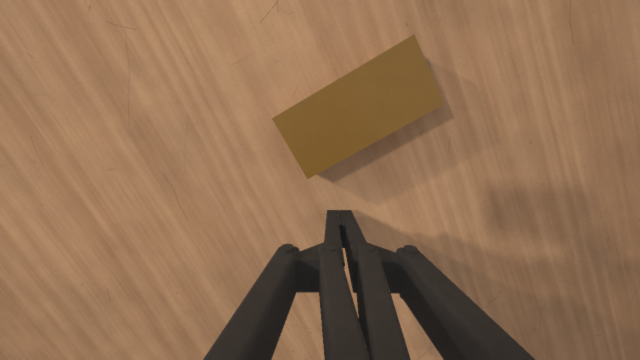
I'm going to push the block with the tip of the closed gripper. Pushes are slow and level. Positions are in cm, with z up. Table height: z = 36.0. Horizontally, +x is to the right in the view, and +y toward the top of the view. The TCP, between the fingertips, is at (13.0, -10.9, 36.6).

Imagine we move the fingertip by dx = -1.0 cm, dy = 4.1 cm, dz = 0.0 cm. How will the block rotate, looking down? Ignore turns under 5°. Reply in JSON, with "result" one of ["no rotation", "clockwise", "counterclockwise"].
{"result": "clockwise"}

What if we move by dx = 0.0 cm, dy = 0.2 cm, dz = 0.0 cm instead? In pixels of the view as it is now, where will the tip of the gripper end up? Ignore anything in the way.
(339, 218)

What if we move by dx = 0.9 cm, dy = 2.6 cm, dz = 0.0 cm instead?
(357, 172)
